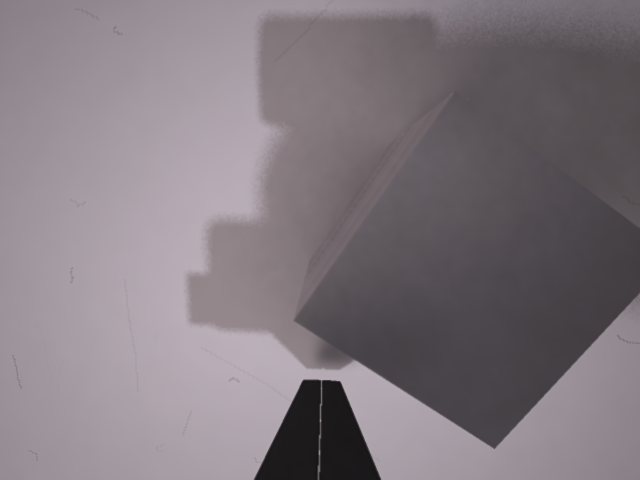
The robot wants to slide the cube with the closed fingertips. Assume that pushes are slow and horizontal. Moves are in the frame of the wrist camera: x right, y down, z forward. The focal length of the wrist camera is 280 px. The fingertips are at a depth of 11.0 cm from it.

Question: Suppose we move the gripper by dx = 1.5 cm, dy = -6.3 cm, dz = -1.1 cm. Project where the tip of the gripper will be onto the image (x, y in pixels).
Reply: (365, 222)

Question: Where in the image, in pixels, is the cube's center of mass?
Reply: (429, 258)

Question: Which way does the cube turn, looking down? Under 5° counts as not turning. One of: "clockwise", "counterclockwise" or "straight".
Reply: clockwise
